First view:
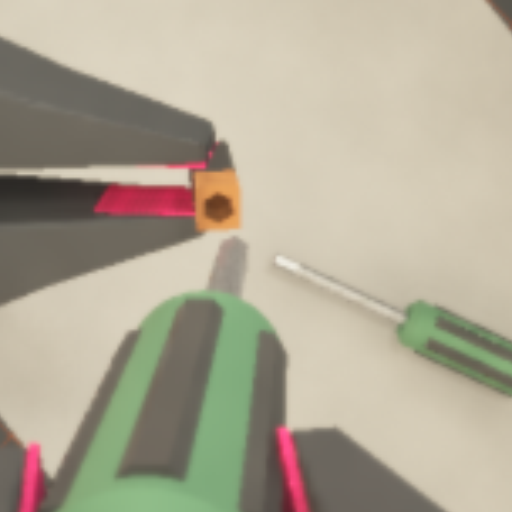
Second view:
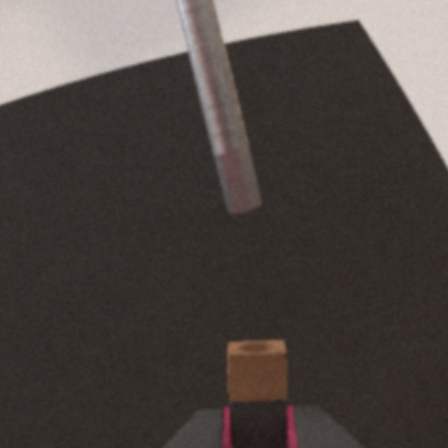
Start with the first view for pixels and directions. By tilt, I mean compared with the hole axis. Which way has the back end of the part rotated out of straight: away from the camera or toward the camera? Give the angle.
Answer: Toward the camera, 12°
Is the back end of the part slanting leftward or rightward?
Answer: It slants leftward.
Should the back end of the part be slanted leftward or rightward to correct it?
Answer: It should be slanted rightward.
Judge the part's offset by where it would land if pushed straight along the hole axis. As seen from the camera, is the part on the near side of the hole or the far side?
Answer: near
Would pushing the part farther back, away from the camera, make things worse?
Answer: No
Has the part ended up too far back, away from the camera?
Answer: No
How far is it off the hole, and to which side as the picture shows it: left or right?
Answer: 1 mm to the right
